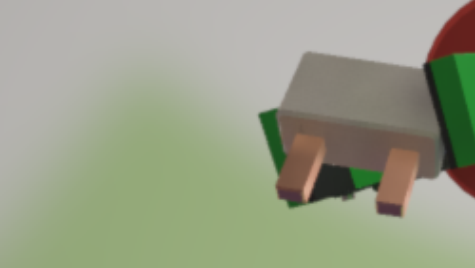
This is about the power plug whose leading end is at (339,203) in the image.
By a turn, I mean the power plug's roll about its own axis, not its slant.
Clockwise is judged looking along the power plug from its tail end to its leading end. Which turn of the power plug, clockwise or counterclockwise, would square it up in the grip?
clockwise
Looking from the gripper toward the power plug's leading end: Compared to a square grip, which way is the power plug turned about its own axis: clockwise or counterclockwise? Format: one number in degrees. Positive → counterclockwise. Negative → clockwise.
27
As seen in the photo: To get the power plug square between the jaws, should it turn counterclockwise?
yes
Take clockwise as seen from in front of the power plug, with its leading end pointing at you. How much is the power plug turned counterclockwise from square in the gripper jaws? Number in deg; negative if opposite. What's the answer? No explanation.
-27
